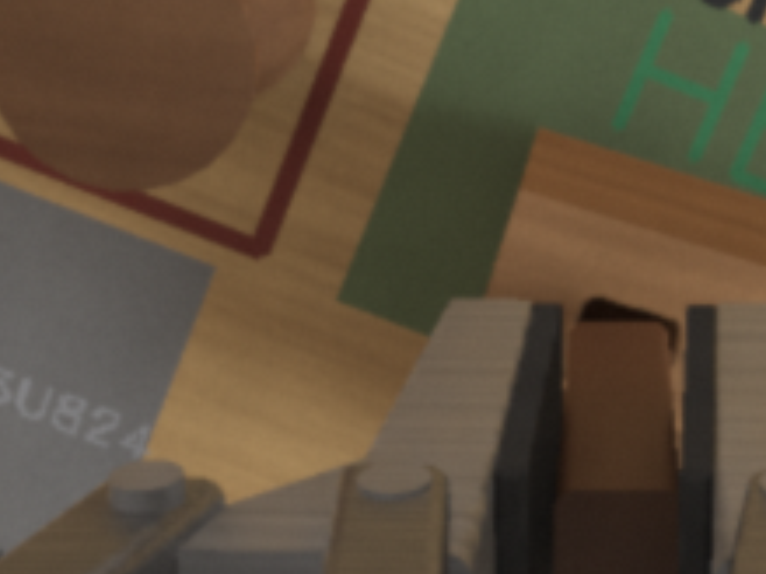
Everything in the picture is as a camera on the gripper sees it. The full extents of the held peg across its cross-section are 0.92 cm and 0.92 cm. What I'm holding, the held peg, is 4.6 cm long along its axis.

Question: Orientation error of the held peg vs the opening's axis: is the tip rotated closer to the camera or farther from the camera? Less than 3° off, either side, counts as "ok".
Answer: farther
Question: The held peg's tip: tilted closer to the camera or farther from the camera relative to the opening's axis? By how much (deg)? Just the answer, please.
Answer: 5° farther
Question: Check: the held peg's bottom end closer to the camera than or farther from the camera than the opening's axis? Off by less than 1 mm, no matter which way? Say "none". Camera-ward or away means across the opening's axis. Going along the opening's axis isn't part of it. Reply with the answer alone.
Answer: none
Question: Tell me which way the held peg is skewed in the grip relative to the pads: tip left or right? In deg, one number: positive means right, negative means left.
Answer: -3
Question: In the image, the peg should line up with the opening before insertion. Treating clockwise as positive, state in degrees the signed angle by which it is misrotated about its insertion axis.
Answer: -17°
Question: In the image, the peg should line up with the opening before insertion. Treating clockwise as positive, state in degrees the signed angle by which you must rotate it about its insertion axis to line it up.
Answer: +17°
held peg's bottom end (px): (618, 369)
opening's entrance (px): (619, 353)
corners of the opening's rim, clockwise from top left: (586, 294), (682, 324), (651, 412), (557, 383)
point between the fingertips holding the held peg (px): (624, 439)
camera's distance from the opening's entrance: 20.3 cm
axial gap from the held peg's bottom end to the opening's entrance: 4 mm
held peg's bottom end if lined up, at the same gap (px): (617, 370)
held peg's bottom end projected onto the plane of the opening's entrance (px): (620, 353)
